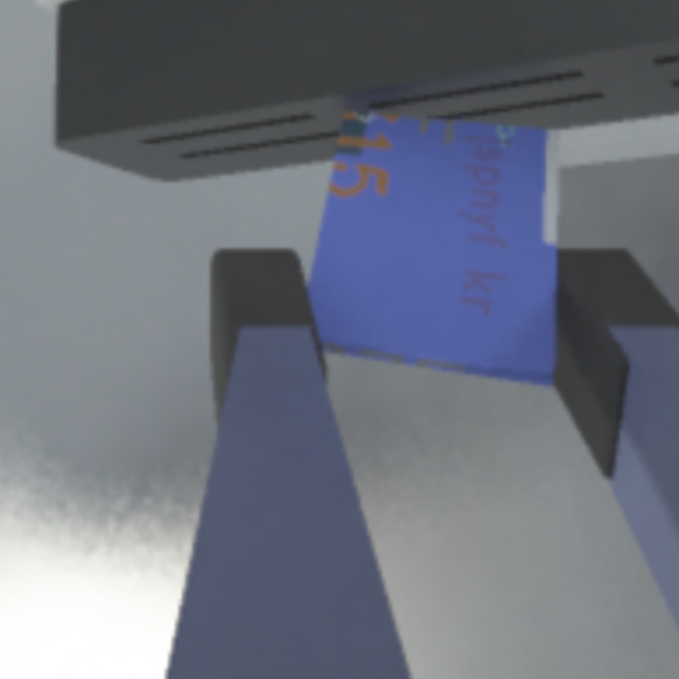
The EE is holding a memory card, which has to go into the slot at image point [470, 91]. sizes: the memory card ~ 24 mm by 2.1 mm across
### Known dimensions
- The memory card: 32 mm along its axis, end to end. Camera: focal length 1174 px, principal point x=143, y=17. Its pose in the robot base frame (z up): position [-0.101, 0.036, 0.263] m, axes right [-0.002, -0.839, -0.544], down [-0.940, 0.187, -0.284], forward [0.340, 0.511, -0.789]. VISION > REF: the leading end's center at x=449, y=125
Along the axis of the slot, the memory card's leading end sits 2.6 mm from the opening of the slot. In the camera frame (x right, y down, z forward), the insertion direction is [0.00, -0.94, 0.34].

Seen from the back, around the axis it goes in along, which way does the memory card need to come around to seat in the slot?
Counterclockwise
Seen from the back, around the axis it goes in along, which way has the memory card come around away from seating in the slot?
Clockwise
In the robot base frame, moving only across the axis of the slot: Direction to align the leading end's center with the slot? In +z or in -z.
+z
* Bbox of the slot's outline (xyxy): [364, 70, 585, 109]
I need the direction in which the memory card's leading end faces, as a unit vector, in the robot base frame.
[0.85, 0.02, -0.53]
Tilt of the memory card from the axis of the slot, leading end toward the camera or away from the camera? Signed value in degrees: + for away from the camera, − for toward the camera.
31
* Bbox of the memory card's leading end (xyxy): [344, 109, 559, 142]
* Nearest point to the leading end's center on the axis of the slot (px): x=472, y=113
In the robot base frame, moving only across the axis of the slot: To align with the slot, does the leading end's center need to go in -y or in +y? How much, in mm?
-y, 4 mm
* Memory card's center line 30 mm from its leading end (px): x=423, y=344
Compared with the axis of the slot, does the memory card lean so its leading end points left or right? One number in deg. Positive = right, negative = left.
8
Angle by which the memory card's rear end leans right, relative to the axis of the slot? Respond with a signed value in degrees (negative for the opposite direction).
-8
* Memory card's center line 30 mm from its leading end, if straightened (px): x=474, y=397
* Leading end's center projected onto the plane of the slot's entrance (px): x=447, y=103
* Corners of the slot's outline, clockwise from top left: x=364, y=104, x=579, y=70, x=585, y=76, x=372, y=109
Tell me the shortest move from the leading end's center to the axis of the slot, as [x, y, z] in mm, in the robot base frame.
[0.0, -4.0, 3.8]
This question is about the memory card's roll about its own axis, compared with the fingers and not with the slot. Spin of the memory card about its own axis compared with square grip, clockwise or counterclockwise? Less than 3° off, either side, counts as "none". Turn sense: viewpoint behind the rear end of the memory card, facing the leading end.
Counterclockwise
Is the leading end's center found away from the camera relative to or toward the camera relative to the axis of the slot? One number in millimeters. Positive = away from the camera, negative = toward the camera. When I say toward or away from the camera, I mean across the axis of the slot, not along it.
5
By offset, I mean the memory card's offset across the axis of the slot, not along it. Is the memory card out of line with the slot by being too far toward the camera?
No
